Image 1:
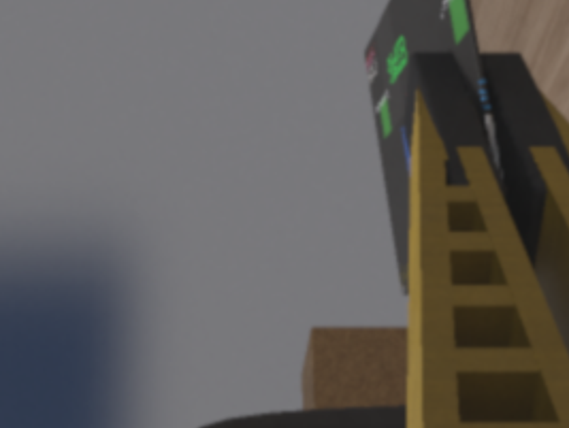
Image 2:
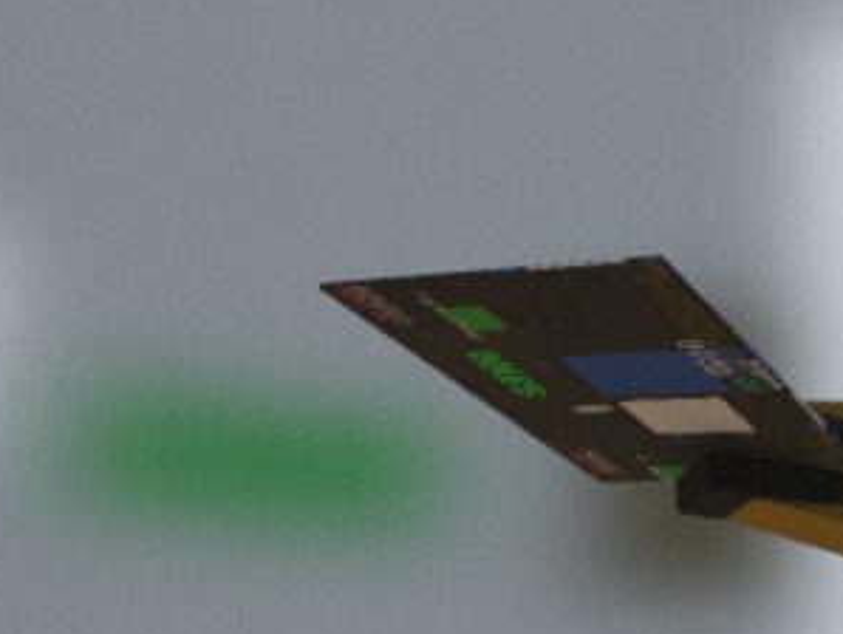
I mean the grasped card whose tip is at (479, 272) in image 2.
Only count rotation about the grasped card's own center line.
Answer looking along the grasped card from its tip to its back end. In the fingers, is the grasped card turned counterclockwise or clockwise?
Clockwise
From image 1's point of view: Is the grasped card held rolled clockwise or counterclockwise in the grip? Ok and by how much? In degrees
7° counterclockwise
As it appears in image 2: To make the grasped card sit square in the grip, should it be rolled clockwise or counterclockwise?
Counterclockwise
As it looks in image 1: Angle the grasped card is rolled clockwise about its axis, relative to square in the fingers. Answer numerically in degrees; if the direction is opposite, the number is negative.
-7
